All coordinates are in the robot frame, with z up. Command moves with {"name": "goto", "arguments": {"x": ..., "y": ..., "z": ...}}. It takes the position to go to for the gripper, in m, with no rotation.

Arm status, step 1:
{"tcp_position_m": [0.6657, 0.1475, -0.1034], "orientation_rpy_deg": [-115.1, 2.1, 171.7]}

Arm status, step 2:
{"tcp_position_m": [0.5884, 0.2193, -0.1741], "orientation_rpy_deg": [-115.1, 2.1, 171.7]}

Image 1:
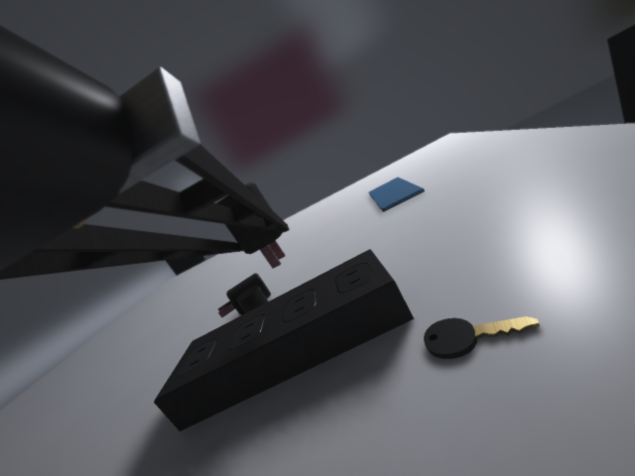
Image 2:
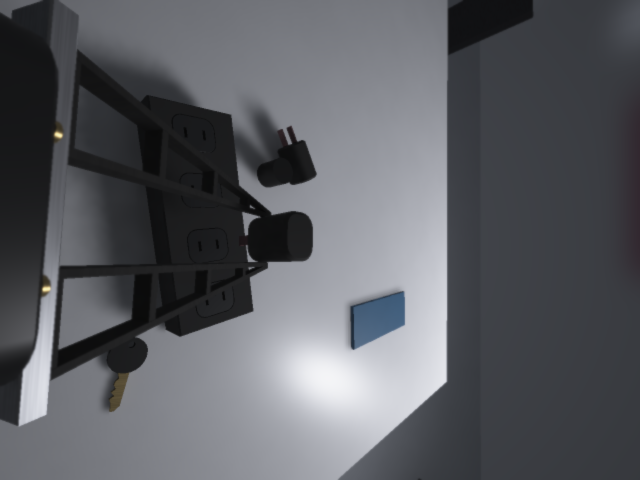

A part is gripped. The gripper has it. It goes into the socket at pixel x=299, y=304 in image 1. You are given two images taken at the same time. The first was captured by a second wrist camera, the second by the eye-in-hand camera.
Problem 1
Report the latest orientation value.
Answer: [-115.1, 2.1, 171.7]
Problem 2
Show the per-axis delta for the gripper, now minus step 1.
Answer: [-0.0773, 0.0718, -0.0707]
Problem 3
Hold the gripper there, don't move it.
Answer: {"name": "goto", "arguments": {"x": 0.5884, "y": 0.2193, "z": -0.1741}}
